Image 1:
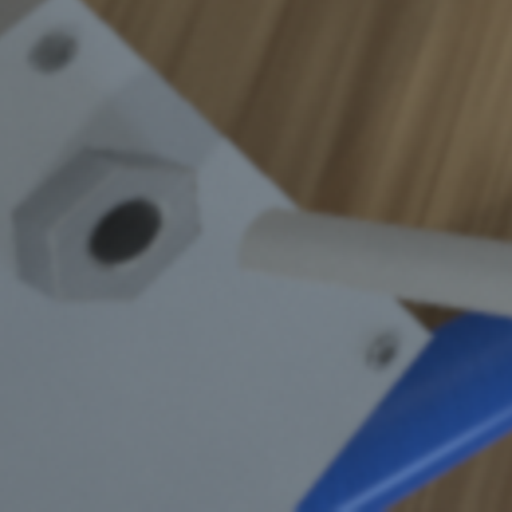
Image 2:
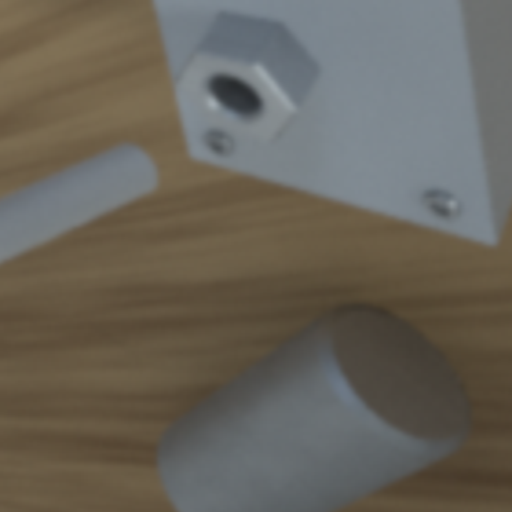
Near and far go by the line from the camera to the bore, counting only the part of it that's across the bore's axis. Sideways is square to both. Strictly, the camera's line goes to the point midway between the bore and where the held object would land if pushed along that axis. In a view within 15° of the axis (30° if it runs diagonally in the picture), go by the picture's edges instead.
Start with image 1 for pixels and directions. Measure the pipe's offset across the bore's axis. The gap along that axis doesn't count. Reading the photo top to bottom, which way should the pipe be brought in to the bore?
Toward the bottom
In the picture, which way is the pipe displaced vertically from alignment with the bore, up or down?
Up
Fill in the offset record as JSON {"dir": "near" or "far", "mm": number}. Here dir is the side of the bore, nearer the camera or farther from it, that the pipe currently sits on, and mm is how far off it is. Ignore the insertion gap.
{"dir": "far", "mm": 2.6}
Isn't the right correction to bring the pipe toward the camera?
Yes
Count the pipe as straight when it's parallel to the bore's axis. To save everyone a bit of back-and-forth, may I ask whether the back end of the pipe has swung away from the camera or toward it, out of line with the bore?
Away
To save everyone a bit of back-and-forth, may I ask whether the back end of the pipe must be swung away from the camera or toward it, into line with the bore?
Toward
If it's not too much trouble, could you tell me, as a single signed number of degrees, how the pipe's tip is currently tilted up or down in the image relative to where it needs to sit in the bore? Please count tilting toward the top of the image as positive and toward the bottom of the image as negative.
-10°
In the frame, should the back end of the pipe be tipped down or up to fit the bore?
down
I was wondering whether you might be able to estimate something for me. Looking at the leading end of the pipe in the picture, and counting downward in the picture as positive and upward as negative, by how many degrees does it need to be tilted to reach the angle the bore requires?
-10°
